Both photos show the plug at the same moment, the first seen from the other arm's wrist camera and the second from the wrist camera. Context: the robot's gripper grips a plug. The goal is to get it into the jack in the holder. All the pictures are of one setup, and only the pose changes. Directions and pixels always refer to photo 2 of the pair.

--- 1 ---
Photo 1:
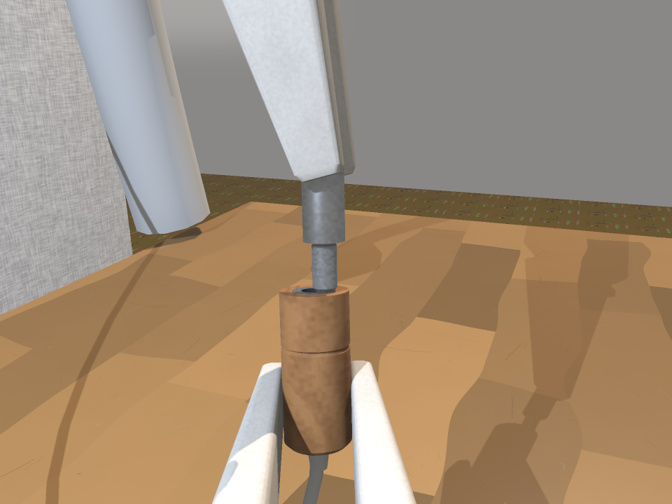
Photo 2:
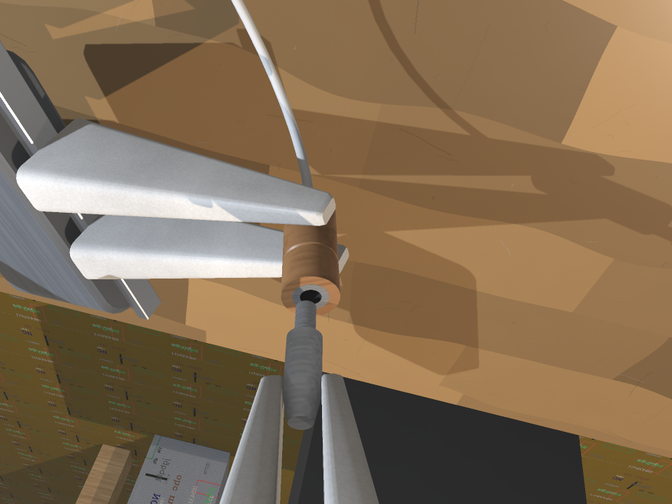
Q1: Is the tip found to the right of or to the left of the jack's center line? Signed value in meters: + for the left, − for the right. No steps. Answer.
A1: 0.0012

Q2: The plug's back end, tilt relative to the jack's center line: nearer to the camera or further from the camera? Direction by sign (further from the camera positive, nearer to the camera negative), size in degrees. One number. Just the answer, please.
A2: 1

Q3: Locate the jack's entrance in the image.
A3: (310, 297)

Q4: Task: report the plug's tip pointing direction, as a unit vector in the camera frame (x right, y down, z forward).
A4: [0.00, -0.70, 0.72]

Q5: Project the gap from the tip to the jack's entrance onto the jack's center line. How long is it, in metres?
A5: 0.0002 m

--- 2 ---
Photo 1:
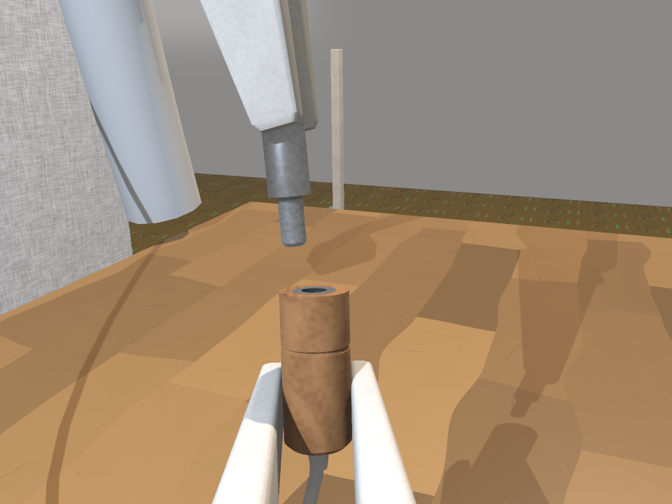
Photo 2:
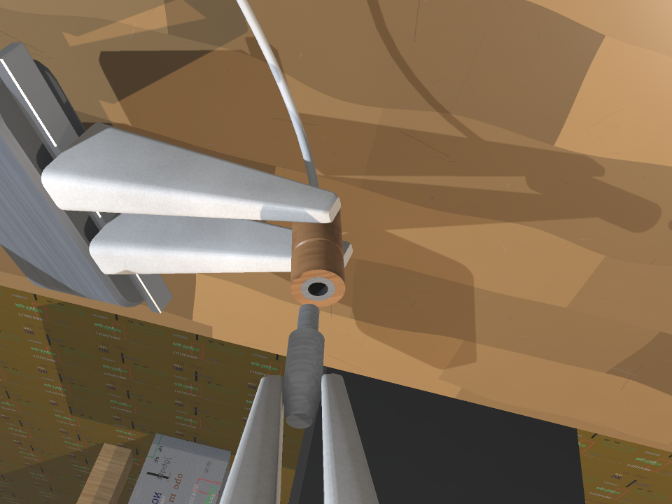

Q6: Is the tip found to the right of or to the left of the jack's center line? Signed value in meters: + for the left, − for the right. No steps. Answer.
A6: 0.0024

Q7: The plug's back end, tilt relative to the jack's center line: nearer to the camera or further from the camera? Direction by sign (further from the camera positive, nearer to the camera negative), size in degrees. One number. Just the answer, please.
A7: -3

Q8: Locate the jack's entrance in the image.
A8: (318, 289)

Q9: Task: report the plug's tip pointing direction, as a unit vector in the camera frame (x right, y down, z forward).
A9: [0.03, -0.65, 0.76]

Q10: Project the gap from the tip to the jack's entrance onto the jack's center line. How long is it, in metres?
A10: 0.0104 m

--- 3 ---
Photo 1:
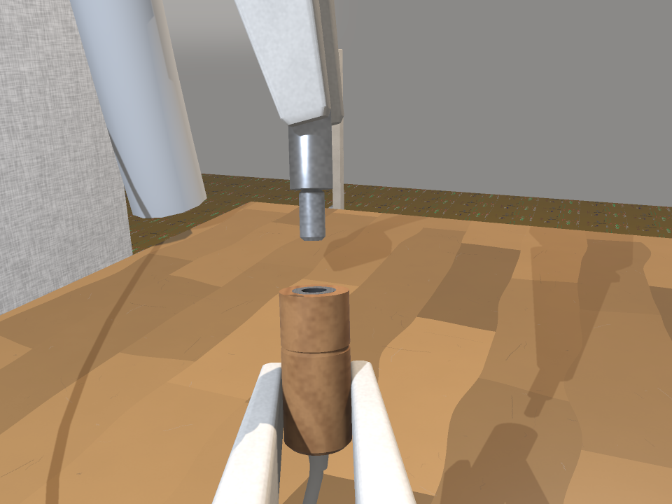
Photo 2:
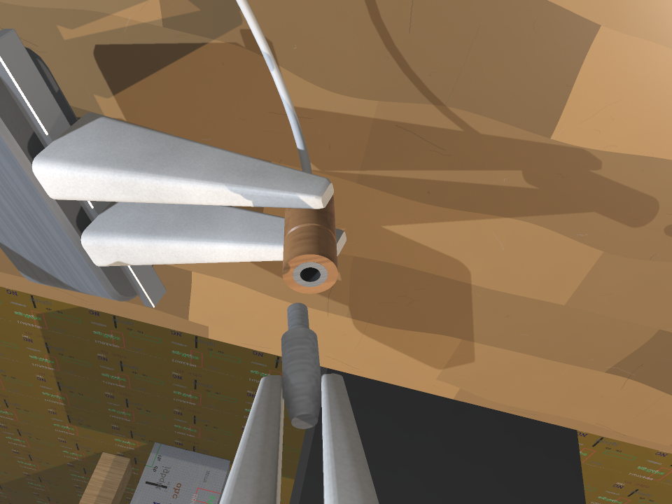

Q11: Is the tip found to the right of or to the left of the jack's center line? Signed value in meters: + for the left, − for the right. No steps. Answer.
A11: 0.0035

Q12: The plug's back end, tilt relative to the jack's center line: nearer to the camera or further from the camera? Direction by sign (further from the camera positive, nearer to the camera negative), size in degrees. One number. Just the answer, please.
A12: -1

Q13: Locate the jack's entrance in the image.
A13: (310, 274)

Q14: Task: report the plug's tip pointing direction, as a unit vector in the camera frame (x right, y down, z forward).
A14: [-0.09, -0.66, 0.74]

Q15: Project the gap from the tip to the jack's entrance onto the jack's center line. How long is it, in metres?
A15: 0.0115 m

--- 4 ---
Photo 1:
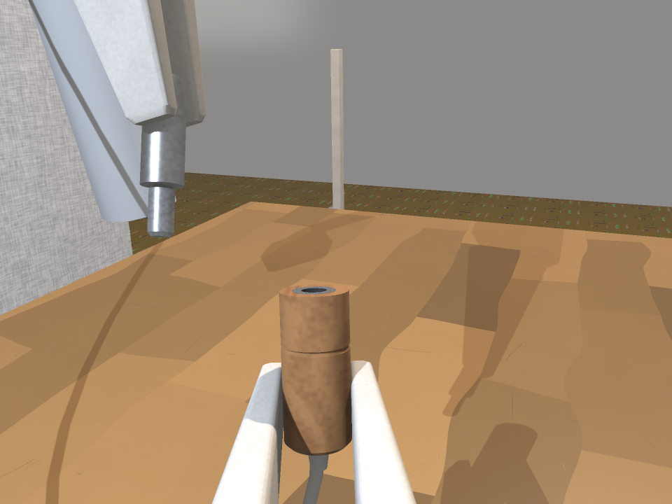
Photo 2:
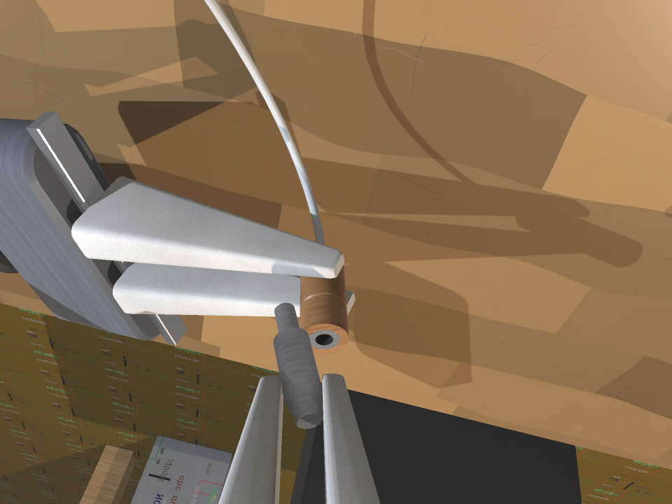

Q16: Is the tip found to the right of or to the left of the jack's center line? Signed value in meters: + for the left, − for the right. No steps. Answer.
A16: 0.0117

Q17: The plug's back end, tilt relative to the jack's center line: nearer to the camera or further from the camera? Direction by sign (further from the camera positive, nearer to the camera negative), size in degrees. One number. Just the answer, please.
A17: -1

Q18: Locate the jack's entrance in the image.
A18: (324, 339)

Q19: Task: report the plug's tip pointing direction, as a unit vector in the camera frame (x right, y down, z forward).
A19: [-0.23, -0.67, 0.71]

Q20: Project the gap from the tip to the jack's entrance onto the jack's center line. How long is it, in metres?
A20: 0.0132 m

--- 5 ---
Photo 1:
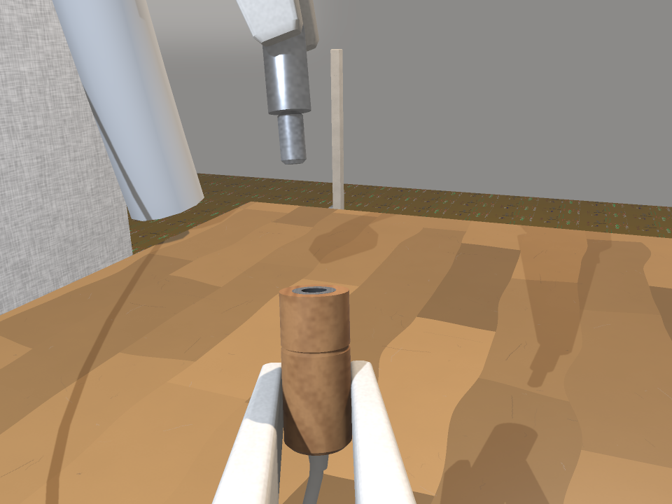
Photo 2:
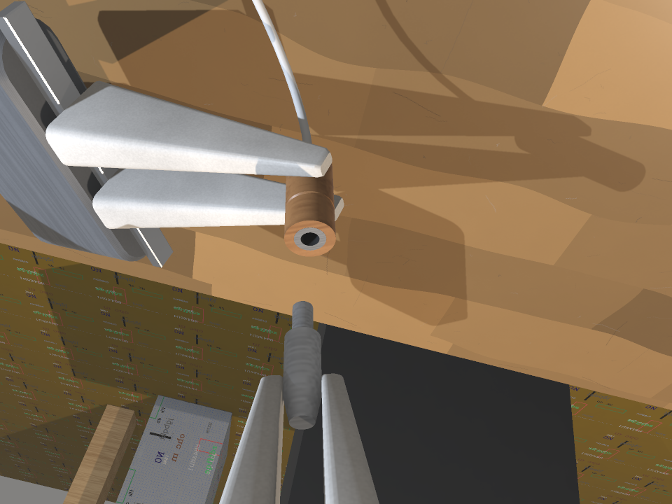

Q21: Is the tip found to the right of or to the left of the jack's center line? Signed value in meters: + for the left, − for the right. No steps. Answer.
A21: 0.0021

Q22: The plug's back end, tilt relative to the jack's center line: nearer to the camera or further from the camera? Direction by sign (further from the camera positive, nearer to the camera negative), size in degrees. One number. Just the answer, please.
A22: -3

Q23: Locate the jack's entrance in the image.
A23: (310, 239)

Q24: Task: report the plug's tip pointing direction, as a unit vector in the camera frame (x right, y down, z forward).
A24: [-0.04, -0.69, 0.73]

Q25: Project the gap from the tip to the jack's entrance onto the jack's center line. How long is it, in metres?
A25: 0.0280 m

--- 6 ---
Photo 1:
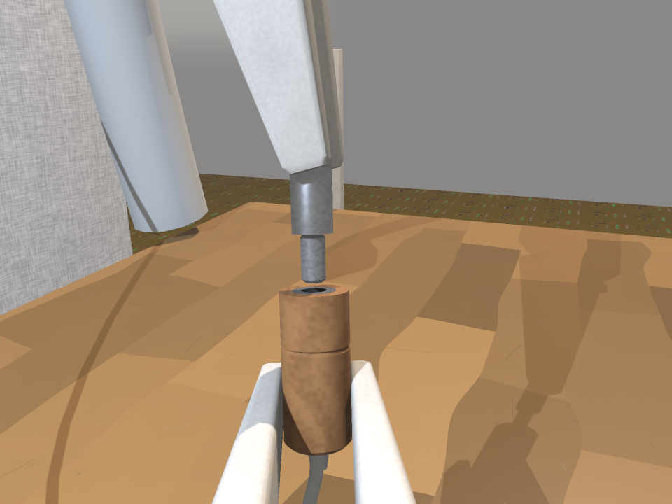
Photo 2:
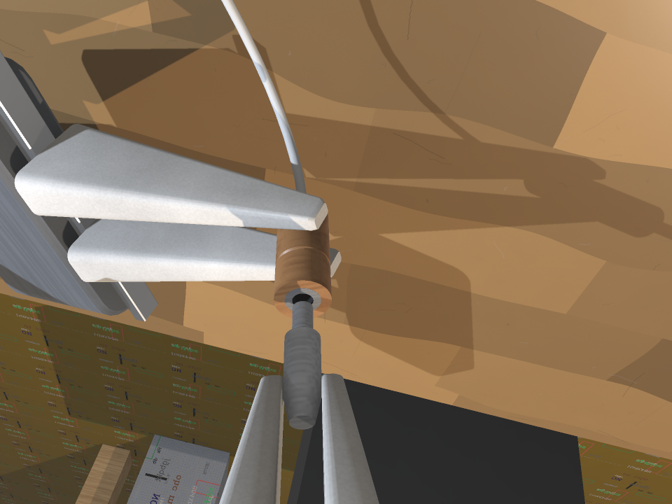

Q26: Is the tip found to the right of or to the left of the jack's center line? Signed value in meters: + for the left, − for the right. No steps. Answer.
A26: 0.0000

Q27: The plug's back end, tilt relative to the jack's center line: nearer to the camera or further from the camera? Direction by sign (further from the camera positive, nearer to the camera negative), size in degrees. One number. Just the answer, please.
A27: 0

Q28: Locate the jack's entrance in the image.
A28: (302, 300)

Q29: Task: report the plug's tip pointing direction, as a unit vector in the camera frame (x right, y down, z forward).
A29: [-0.04, -0.69, 0.73]

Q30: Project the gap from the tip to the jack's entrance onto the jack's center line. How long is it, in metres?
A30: 0.0018 m
